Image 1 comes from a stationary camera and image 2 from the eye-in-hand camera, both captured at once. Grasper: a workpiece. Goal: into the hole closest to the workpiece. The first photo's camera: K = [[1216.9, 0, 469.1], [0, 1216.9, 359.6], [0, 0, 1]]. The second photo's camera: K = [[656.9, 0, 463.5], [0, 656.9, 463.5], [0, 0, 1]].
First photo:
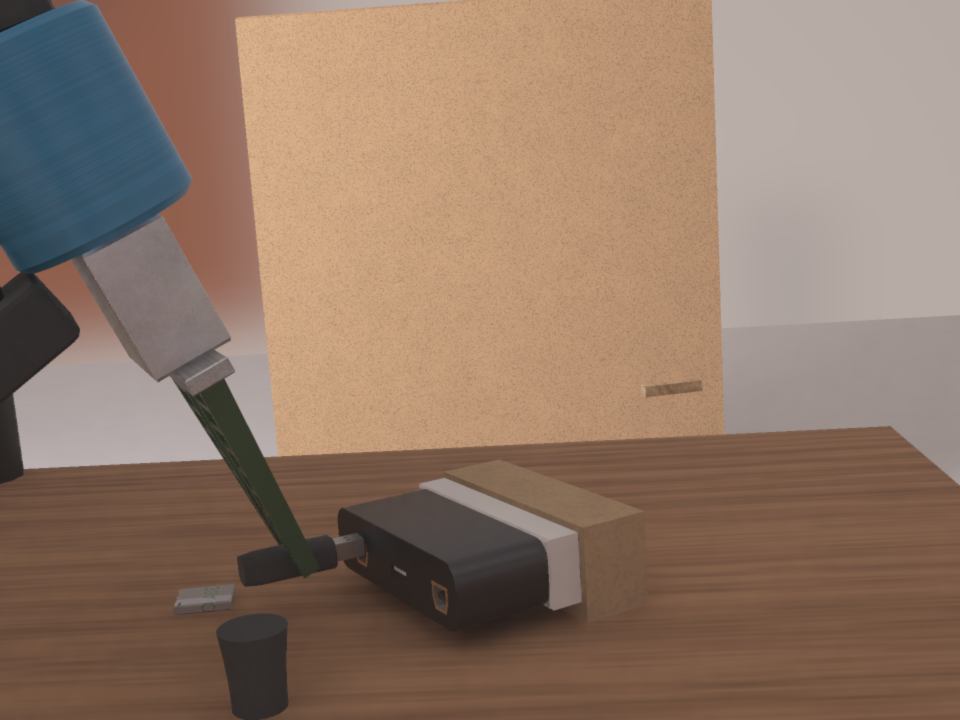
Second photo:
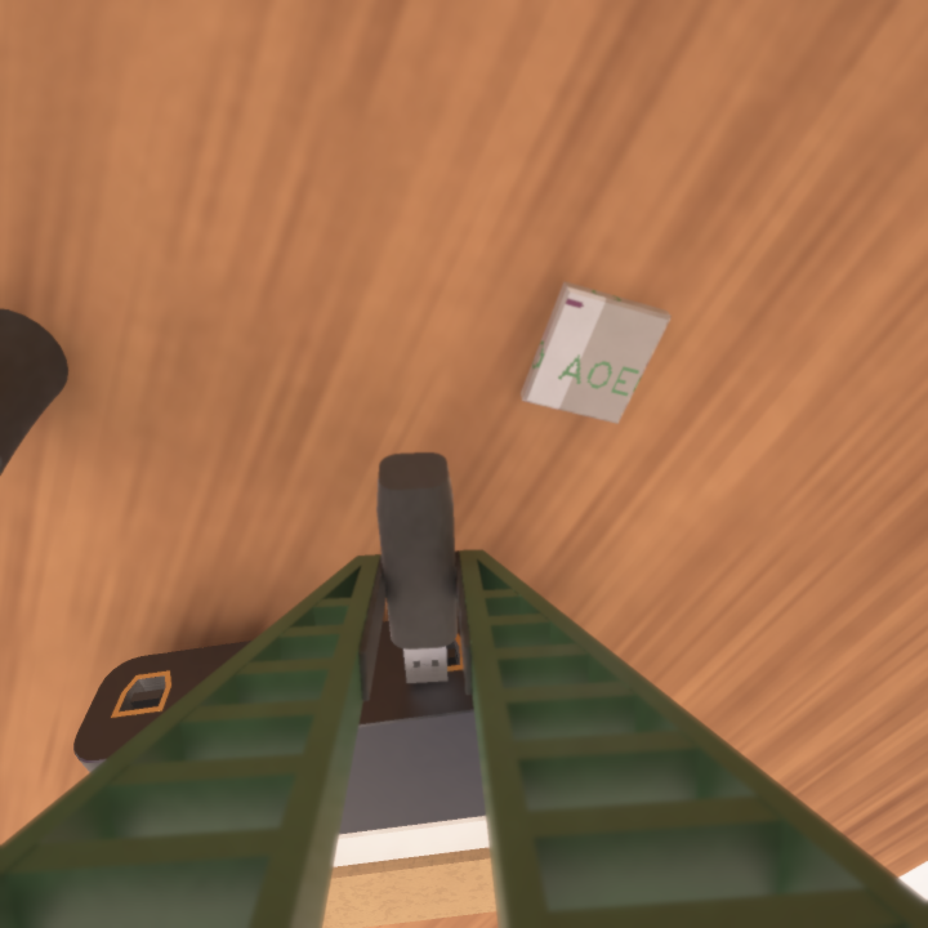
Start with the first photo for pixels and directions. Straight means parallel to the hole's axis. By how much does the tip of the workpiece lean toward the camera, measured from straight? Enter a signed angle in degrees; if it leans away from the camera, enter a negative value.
7.4°
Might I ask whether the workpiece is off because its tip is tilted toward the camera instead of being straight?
Yes
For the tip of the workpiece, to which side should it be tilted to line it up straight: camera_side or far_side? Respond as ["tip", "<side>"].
["tip", "far_side"]
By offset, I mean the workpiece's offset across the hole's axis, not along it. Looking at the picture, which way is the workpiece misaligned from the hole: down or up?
Up
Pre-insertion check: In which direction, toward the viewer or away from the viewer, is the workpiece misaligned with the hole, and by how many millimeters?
Toward the viewer, 3.7 mm
